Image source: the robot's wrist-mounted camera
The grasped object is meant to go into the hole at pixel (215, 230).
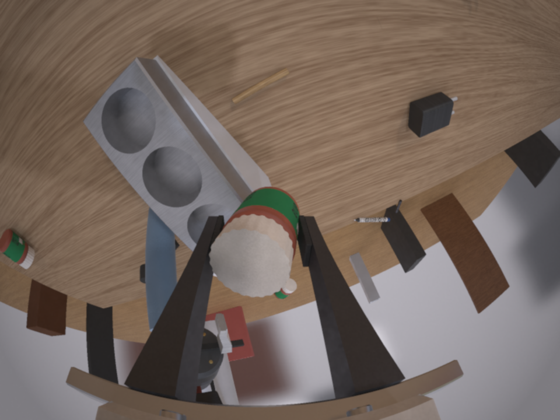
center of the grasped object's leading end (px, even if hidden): [271, 213]
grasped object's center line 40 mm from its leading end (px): [253, 254]
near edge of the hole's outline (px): [217, 204]
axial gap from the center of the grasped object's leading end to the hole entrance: 5.3 mm
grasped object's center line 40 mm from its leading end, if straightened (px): [275, 267]
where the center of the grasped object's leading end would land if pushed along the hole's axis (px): [270, 208]
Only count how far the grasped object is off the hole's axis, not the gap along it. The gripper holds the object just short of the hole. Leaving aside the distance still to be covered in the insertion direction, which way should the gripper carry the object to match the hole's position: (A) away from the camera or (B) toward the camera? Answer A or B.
A
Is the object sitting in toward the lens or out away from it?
in
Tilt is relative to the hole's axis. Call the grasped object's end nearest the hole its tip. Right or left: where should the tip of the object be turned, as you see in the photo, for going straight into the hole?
left
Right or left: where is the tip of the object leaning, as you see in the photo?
right
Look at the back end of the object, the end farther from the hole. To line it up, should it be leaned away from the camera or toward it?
Away
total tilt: 15 degrees
